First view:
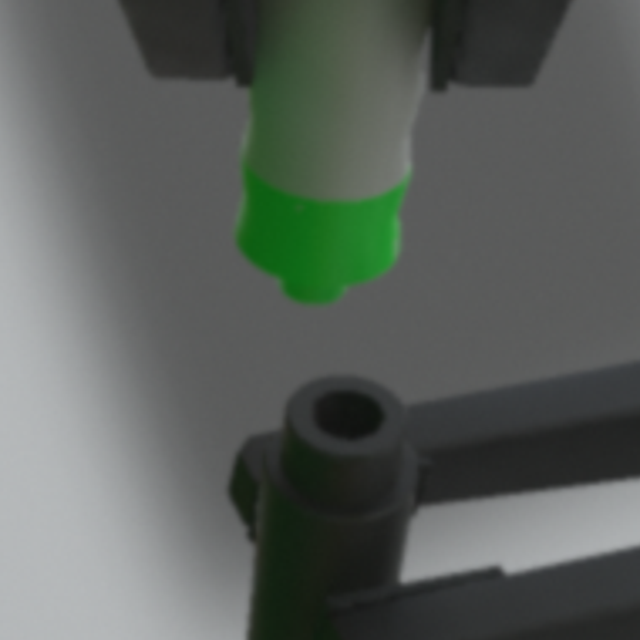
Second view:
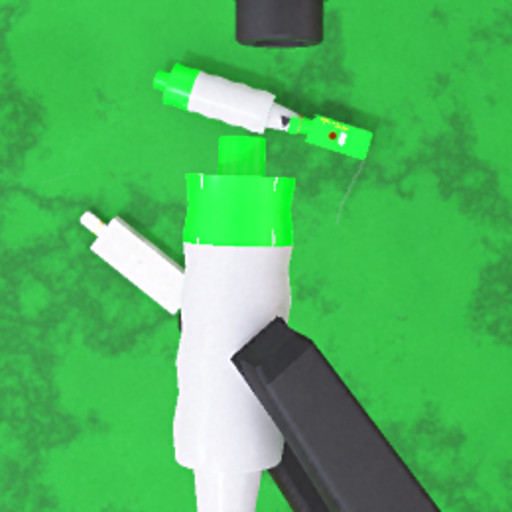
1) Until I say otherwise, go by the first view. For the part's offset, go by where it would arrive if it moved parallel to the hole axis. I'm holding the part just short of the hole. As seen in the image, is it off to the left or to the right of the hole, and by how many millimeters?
To the left, 4 mm
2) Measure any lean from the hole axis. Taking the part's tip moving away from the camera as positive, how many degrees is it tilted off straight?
-2°
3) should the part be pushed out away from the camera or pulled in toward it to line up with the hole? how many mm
pulled in toward the camera, 3 mm
